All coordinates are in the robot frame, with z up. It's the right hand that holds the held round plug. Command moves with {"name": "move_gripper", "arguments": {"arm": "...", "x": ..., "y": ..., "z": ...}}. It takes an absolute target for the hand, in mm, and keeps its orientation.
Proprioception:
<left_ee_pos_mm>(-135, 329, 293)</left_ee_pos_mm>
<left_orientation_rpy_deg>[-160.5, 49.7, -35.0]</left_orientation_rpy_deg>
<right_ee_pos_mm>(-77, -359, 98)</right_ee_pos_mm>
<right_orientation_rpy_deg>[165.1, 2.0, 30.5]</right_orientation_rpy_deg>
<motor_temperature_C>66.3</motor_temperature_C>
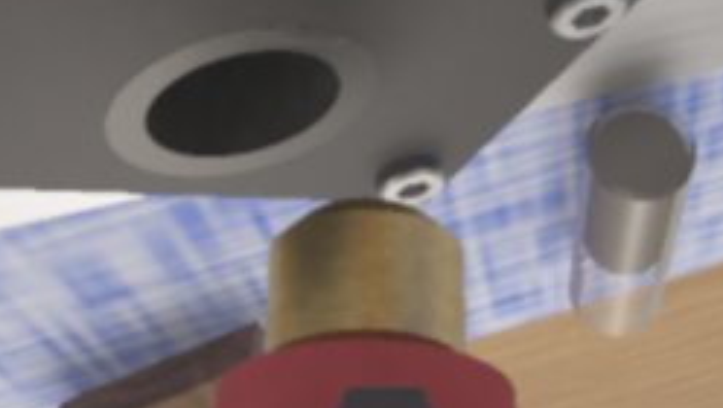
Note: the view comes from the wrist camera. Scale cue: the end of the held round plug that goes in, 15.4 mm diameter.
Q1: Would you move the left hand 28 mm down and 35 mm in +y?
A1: {"name": "move_gripper", "arguments": {"arm": "left", "x": -135, "y": 364, "z": 265}}
